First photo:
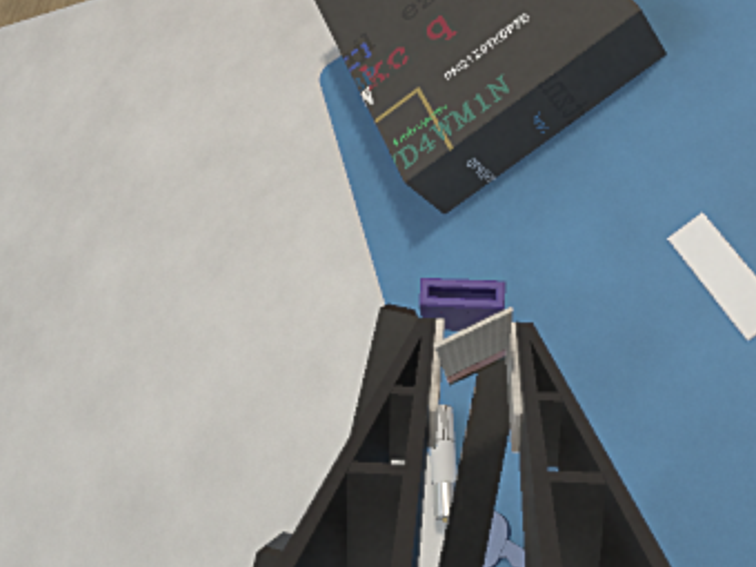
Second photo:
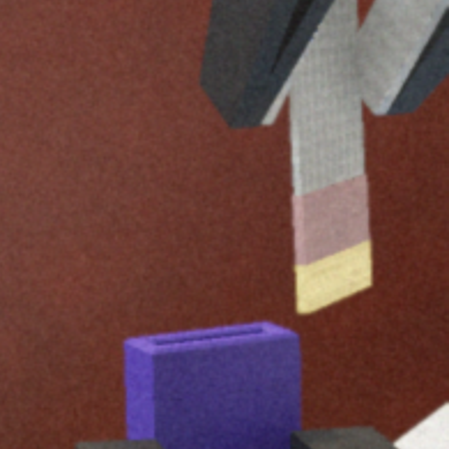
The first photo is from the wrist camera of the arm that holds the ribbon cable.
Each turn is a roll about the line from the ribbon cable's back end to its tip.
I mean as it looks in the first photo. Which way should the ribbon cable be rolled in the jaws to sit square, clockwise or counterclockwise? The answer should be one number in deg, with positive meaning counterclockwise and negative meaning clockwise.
-27

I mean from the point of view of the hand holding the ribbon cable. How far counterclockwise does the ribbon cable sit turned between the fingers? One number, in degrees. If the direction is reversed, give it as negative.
27

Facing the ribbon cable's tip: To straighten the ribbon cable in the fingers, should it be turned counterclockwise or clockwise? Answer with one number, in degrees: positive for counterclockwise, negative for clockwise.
27
